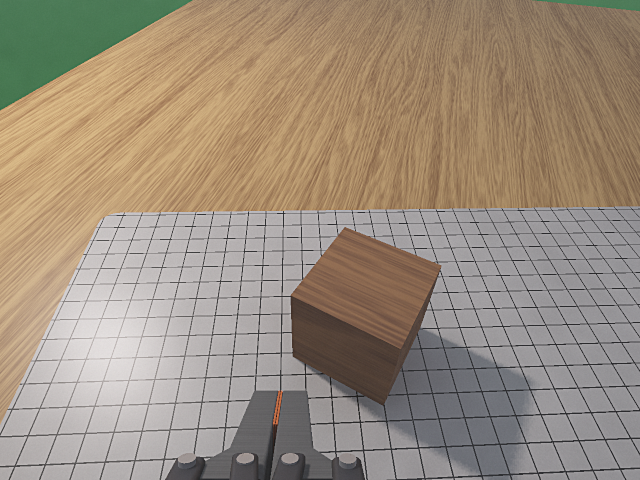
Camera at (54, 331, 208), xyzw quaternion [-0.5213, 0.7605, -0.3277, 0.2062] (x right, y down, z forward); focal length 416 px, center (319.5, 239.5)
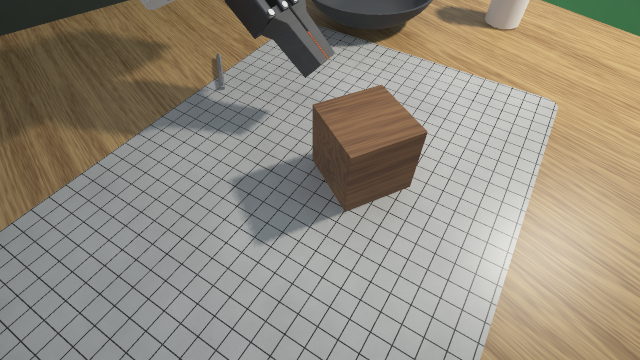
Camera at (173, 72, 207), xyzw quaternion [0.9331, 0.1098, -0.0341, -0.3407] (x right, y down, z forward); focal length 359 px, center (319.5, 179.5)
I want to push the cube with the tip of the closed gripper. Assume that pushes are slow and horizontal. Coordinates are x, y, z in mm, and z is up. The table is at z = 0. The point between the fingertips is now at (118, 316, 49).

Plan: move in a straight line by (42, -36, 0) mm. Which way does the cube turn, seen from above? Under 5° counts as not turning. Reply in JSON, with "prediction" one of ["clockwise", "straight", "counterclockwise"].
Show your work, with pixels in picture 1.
The push goes from (280, 420) to (326, 306).
In picture 1, it goes mostly up.
The center of mass is at (363, 313). Projected to the push's height, it's at (367, 287).
The push's line passes left of the center of mass.
Pushing up, left of the center of mass, turns it clockwise.
Answer: {"prediction": "clockwise"}

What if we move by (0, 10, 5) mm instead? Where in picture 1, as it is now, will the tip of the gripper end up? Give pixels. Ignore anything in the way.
(252, 425)

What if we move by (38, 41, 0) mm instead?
(155, 370)
